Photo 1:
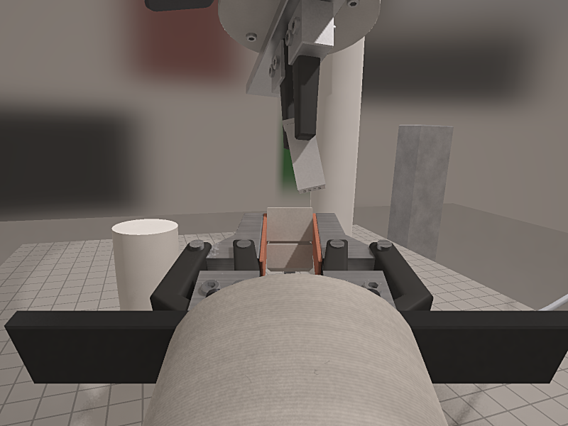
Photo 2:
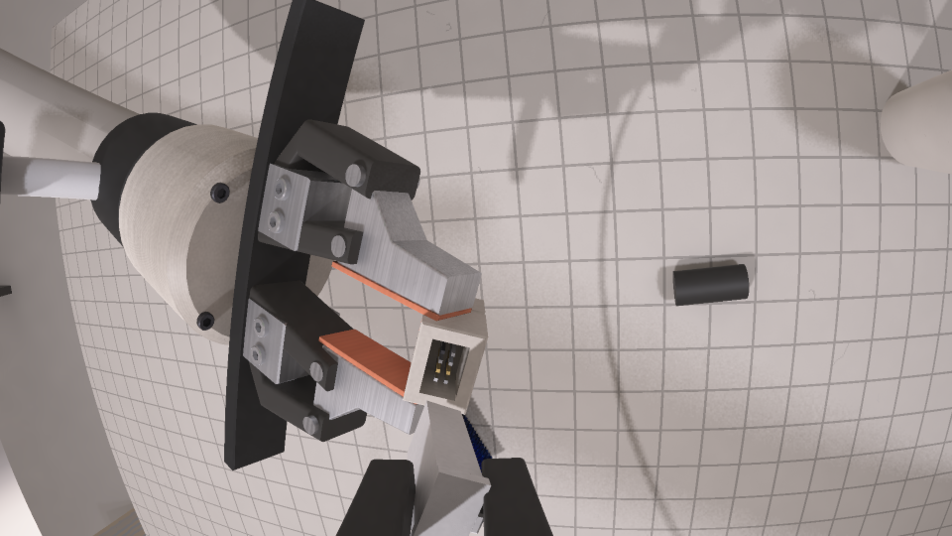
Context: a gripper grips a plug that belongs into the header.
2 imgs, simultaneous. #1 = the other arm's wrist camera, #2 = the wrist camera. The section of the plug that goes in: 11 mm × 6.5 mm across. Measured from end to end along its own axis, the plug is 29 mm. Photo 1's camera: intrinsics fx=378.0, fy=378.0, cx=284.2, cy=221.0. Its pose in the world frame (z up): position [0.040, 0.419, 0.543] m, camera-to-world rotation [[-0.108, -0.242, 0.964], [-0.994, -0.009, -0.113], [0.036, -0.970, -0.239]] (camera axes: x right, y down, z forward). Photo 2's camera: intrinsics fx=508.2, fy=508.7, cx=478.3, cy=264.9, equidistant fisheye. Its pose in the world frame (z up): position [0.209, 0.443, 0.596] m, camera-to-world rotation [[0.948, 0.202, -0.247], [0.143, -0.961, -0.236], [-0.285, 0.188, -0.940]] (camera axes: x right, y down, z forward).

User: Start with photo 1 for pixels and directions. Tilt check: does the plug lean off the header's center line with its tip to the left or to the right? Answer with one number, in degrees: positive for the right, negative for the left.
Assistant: 11

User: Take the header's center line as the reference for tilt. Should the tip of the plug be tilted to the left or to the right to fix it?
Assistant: The tip should be tilted to the left.

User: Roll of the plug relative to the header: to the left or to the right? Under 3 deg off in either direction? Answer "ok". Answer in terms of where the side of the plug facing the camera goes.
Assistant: left

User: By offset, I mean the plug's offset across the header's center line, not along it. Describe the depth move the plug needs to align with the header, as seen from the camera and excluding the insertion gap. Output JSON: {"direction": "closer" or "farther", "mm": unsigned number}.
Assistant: {"direction": "closer", "mm": 0.8}

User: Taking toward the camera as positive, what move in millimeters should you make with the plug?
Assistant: 0.8 mm

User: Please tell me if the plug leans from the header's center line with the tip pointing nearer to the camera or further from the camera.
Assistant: nearer

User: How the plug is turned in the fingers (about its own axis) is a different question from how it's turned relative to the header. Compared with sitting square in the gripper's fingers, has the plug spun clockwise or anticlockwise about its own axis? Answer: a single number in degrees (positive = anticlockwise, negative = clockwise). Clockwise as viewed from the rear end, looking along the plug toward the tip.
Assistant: -22
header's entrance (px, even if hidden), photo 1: (289, 208)
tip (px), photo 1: (312, 189)
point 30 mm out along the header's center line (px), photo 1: (289, 133)
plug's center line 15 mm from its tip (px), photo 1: (304, 153)
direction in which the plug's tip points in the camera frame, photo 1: [0.18, 0.97, -0.15]
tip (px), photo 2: (433, 431)
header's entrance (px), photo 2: (444, 370)
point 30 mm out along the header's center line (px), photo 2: (436, 465)
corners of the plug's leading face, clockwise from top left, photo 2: (426, 399), (460, 410), (440, 461), (407, 452)
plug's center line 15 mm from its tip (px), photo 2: (439, 469)
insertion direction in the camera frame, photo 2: [-0.03, -0.24, 0.97]
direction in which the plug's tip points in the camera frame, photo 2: [-0.15, -0.08, 0.99]
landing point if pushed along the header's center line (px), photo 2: (435, 410)
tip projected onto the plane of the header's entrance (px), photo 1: (312, 209)
